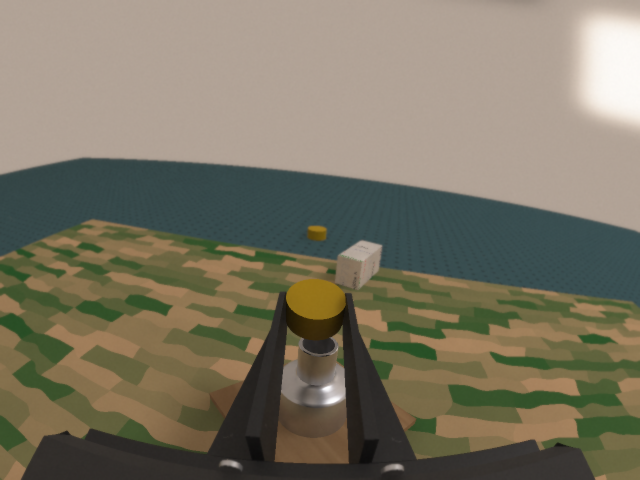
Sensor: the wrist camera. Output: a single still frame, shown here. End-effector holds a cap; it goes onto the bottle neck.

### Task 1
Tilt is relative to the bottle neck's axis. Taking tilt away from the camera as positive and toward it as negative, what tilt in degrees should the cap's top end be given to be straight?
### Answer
+13.5°
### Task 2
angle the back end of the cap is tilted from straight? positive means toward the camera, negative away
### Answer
+13.5°
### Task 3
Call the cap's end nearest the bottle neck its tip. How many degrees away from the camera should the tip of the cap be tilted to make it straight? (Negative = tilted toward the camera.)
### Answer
-13.5°
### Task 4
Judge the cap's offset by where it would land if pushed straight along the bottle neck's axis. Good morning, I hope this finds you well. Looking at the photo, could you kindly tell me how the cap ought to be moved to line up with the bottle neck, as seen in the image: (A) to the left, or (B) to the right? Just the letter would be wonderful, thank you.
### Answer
B
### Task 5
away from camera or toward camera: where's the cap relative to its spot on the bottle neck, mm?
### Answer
toward camera, 1.1 mm
